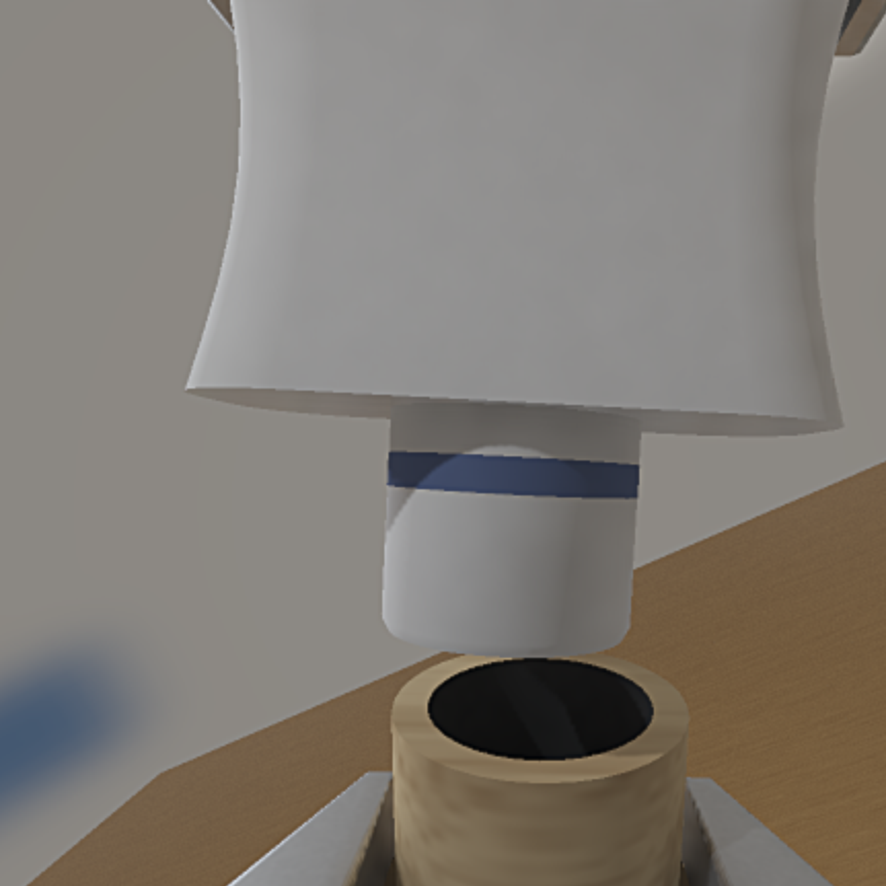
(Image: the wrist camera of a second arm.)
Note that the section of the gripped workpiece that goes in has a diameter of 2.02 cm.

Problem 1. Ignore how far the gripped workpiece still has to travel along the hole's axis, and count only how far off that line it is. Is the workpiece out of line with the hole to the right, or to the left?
left
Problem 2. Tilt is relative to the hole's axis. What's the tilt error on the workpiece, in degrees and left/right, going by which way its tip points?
2° left
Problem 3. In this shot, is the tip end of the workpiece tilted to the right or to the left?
It's tilted to the left.
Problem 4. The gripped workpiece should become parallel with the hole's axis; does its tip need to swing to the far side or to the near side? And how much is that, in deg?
Far side, 8°
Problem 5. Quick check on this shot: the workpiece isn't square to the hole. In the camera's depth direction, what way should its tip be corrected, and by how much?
Away from the camera, 8°
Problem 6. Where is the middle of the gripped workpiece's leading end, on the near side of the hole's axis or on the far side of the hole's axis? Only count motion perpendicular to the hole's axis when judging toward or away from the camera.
Near side
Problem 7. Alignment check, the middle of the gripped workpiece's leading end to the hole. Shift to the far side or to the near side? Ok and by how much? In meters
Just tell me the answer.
Far side, 0.005 m
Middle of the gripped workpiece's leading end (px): (506, 628)
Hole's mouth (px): (540, 701)
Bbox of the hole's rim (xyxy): [427, 658, 653, 760]
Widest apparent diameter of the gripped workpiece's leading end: 235 px
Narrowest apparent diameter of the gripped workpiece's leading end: 49 px
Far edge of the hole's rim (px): (538, 658)
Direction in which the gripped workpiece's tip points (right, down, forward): [-0.05, 1.00, 0.04]
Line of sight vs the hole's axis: 64°
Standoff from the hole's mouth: 0.009 m
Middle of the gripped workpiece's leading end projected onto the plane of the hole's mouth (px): (505, 727)
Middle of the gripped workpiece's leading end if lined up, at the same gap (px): (542, 609)
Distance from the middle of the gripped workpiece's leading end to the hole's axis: 0.006 m
